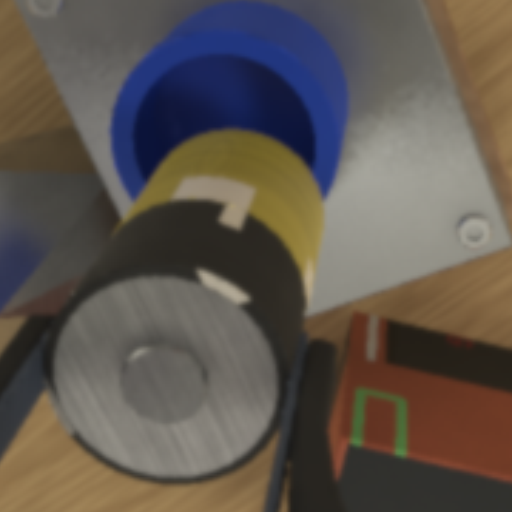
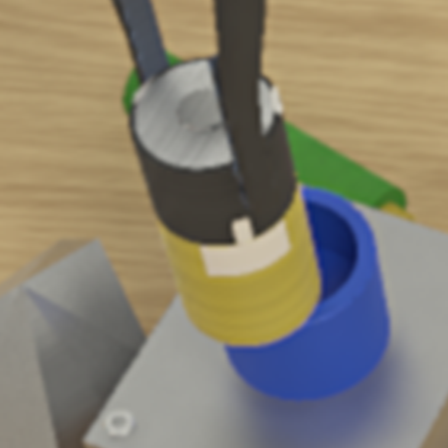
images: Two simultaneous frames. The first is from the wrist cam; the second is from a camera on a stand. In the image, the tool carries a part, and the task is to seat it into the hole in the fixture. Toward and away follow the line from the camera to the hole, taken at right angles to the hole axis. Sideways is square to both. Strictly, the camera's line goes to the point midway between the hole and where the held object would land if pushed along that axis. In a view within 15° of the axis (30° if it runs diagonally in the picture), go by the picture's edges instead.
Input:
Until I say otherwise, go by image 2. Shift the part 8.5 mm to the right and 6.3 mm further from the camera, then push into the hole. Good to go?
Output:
Yes. It's already straight, so go ahead.
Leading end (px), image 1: [235, 214]
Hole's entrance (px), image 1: [224, 145]
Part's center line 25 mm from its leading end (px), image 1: [206, 283]
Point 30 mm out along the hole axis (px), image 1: [184, 217]
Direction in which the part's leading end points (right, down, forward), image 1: [0.05, -0.34, 0.94]
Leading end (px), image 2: [251, 290]
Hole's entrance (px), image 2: [289, 254]
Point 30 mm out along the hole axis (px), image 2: [264, 151]
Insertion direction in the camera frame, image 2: [0.03, 0.49, 0.87]
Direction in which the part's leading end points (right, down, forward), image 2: [0.03, 0.49, 0.87]
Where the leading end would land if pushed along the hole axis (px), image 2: [251, 291]
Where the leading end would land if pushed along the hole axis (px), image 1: [236, 214]
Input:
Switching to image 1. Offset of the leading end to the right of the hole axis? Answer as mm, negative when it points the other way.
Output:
5.8
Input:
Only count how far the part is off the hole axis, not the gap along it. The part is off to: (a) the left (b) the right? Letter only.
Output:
b
